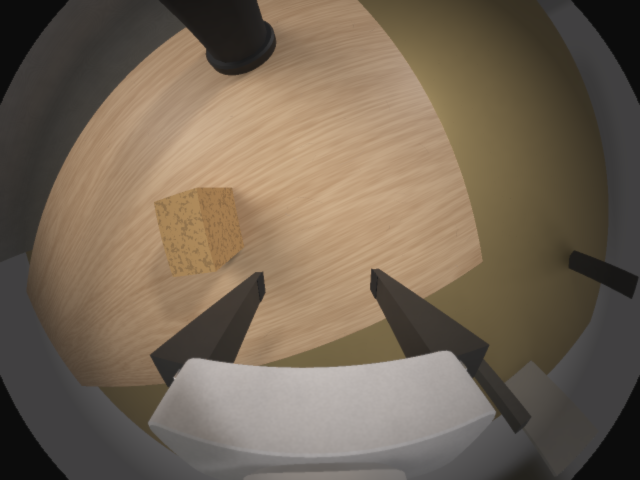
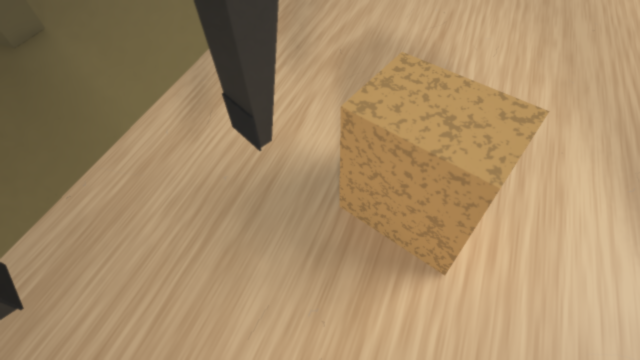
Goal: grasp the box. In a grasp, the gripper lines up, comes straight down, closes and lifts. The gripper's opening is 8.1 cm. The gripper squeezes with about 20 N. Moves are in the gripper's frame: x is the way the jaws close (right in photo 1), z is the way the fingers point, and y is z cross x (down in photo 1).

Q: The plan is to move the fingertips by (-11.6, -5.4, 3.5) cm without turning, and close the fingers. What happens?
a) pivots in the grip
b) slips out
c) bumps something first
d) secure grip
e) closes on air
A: d

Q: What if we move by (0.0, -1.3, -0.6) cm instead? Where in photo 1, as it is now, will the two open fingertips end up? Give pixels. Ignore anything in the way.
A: (260, 269) and (373, 266)

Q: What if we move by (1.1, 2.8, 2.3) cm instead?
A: (284, 299) and (373, 296)
